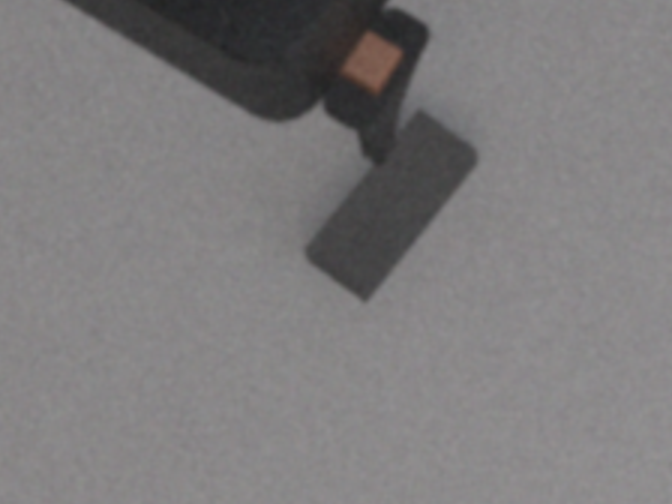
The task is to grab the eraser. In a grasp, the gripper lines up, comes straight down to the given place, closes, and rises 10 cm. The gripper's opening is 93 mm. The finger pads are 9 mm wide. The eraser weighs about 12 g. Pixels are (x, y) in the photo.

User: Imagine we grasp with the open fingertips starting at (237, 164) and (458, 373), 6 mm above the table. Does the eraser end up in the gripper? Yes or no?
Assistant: Yes
